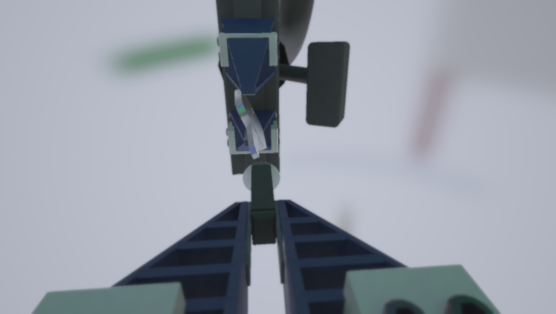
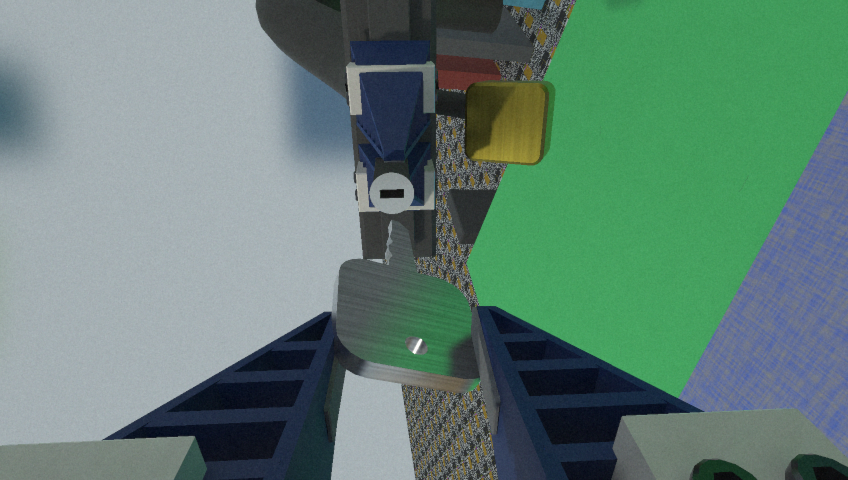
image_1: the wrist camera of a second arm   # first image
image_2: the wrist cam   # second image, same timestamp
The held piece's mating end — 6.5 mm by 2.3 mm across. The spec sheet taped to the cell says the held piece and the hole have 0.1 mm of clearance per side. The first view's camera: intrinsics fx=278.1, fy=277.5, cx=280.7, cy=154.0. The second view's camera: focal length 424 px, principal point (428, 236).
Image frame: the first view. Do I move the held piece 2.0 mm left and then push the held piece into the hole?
No. That move goes the wrong way. Tilt the held piece's tail end 4 degrees right and 4 degrees to the far side, pivoting on its tip. Roll it 23 degrees counterclockwise, as seen from its tail end. Shift the held piece 2.0 mm right. Then guide it straight in.

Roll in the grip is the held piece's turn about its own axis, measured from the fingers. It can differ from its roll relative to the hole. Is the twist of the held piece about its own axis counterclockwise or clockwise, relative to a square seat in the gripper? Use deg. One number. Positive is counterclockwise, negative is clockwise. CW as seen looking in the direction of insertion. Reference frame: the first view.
-23
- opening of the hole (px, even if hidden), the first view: (261, 178)
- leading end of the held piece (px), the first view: (255, 156)
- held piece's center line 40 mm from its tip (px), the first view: (250, 114)
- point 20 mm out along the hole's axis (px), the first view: (260, 151)
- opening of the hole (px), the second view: (391, 193)
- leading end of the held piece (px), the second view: (393, 224)
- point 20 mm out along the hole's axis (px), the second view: (392, 224)
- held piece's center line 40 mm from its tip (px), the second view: (410, 338)
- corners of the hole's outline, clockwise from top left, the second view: (379, 189), (403, 188), (404, 197), (380, 198)
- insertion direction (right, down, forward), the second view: [-0.08, -0.46, 0.88]
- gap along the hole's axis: 15.8 mm
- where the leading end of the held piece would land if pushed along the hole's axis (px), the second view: (393, 200)
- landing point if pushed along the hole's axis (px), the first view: (255, 178)
